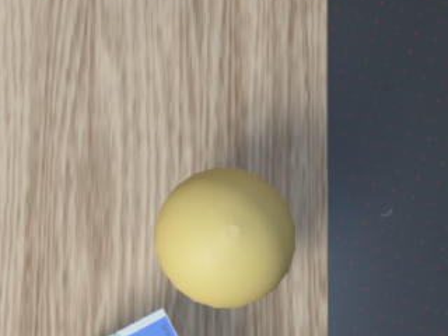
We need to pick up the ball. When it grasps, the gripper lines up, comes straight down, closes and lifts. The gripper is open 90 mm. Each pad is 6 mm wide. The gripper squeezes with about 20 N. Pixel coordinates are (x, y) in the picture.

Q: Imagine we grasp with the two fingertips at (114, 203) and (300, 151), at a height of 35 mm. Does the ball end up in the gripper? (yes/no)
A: no
